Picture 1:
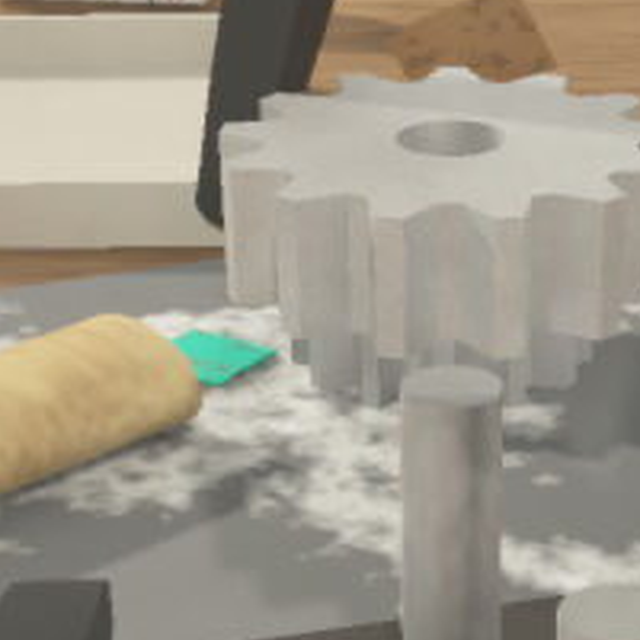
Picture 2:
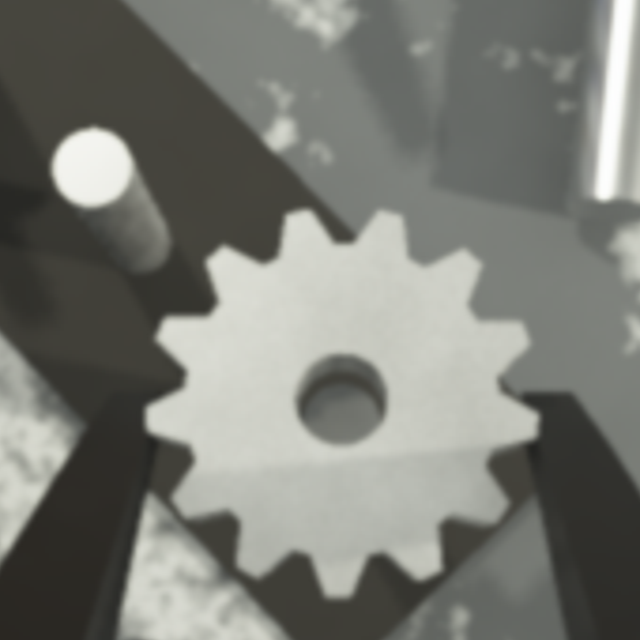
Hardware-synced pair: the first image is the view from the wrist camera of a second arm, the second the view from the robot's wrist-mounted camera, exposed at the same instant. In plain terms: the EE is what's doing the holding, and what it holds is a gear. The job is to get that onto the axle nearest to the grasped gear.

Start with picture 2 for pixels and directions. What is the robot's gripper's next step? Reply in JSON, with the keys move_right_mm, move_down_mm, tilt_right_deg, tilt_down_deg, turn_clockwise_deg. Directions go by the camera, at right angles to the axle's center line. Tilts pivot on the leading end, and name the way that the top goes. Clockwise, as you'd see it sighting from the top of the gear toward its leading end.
{"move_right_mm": 0.0, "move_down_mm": -0.1, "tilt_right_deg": 0, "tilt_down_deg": 0, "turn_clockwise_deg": 0}

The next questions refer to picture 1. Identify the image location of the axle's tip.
(451, 386)

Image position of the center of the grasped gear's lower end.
(451, 269)

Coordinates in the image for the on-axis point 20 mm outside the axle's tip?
(451, 225)

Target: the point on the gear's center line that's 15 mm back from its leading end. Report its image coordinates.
(451, 143)

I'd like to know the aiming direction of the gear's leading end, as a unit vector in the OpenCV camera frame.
[0.00, 0.86, 0.52]

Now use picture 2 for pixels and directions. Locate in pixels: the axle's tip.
(341, 423)

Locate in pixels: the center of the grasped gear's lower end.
(341, 413)

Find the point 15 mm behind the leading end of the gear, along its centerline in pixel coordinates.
(341, 400)

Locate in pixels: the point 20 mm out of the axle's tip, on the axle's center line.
(341, 408)

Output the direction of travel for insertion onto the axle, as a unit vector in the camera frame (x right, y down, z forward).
[0.03, 0.09, 1.00]

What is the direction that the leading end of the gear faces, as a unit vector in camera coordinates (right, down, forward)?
[0.03, 0.09, 1.00]

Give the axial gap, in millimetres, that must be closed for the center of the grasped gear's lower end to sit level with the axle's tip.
15 mm

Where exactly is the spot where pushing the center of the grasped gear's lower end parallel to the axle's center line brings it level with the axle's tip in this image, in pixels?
(341, 423)

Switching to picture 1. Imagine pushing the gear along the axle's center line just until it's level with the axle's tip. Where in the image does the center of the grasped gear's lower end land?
(451, 386)
